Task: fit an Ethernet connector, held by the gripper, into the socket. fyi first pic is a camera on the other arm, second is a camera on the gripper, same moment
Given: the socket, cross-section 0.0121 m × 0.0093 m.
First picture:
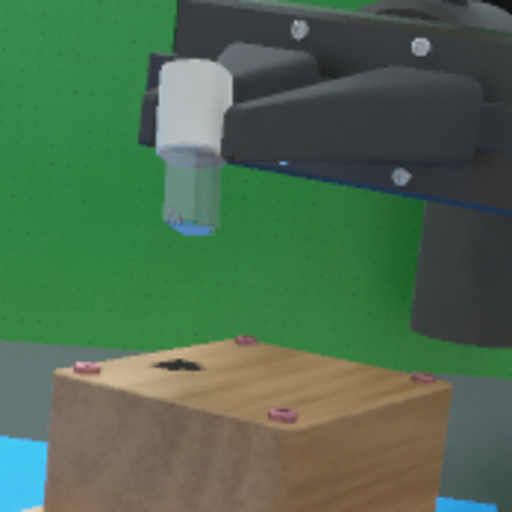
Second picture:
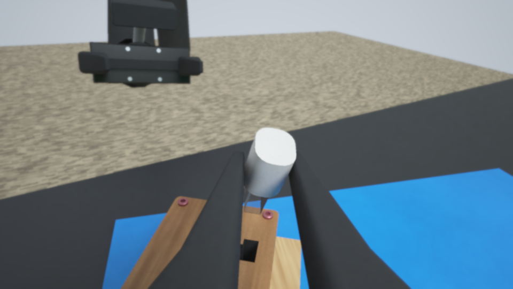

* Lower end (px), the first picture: [189, 228]
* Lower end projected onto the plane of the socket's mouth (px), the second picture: [249, 250]
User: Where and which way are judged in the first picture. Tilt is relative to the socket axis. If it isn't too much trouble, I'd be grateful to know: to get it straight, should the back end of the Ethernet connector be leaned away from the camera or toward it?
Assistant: Toward
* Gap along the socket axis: 28.7 mm
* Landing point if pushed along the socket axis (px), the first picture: [176, 364]
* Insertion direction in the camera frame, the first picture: [-0.10, 0.98, 0.19]
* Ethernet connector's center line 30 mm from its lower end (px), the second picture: [272, 152]
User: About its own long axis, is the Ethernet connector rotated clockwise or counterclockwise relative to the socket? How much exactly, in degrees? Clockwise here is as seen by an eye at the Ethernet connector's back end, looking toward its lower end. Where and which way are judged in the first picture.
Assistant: Counterclockwise, 10°
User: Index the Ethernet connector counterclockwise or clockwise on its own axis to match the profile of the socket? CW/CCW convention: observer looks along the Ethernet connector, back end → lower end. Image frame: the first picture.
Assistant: Clockwise
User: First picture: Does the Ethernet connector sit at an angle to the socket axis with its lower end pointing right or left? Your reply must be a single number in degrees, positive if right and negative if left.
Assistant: 2
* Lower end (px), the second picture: [252, 200]
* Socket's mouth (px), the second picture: [249, 250]
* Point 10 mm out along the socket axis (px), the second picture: [250, 234]
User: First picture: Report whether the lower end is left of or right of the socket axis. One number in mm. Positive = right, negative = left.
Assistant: -0.1
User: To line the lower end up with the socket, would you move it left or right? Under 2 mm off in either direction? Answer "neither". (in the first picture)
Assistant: neither
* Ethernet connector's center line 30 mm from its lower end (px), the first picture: [196, 88]
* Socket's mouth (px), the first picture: [176, 365]
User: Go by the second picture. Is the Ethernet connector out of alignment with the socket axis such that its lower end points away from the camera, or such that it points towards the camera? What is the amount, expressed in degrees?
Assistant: Away, 17°
